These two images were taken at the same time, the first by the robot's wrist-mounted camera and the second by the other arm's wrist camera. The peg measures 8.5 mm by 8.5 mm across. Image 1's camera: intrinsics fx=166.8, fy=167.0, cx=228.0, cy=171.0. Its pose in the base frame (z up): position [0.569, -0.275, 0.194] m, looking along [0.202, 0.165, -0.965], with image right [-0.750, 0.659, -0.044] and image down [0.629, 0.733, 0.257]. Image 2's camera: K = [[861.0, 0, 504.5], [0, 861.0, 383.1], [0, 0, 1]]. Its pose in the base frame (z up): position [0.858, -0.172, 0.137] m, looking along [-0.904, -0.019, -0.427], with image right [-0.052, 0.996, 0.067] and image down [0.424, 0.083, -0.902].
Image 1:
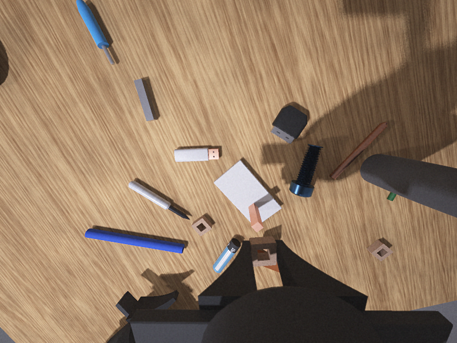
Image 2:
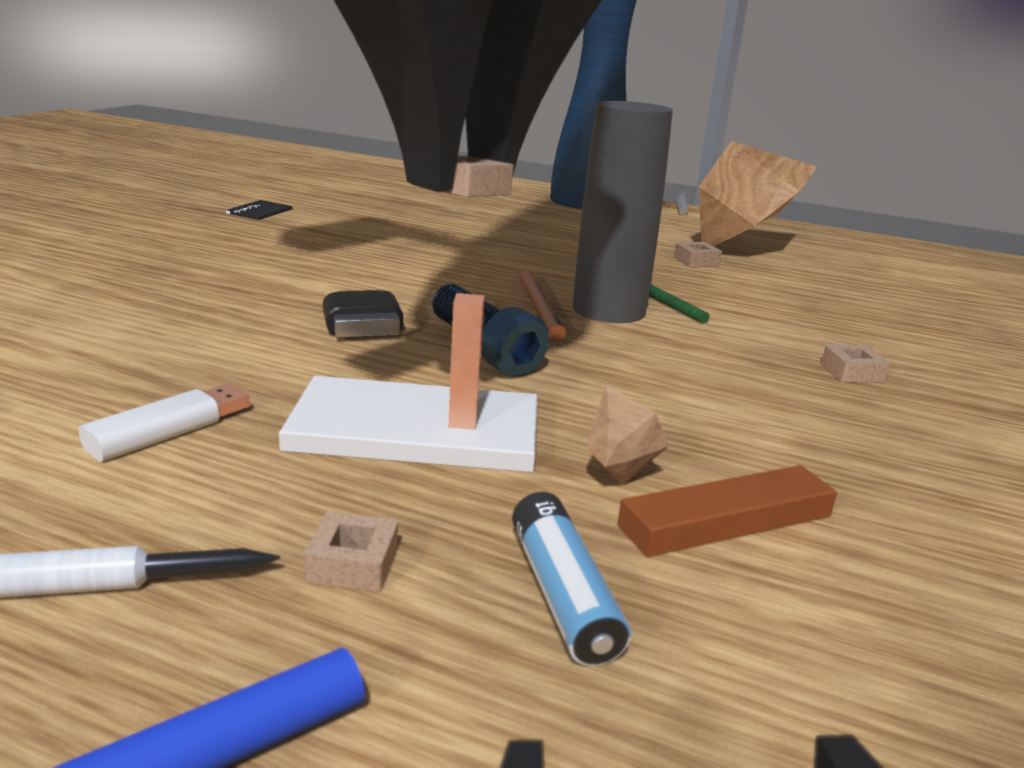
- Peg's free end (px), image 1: (257, 227)
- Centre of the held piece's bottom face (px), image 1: (261, 247)
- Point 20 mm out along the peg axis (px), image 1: (260, 240)
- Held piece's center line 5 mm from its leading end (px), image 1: (262, 251)
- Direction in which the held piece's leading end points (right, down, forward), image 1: [-0.05, -0.21, 0.98]
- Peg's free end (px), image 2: (469, 299)
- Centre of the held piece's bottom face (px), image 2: (465, 191)
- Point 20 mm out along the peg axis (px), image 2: (472, 233)
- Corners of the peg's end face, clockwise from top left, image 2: (456, 293), (484, 295), (482, 305), (453, 302)
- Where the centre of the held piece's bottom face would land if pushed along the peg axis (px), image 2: (460, 297)
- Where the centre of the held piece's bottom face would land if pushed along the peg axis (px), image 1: (256, 224)
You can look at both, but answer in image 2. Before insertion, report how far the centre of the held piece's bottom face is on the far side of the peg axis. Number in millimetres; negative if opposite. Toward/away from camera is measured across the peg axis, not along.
+1.2
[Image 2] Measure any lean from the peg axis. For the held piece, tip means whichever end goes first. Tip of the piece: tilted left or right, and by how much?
Left by 2°
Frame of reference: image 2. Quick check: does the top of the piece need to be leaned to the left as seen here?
Yes.
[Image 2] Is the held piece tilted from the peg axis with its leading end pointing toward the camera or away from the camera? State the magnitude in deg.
6 degrees toward
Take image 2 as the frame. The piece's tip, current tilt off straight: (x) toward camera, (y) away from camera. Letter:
x
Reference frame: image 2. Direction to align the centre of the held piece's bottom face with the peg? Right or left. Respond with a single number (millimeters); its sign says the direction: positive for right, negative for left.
+2.7
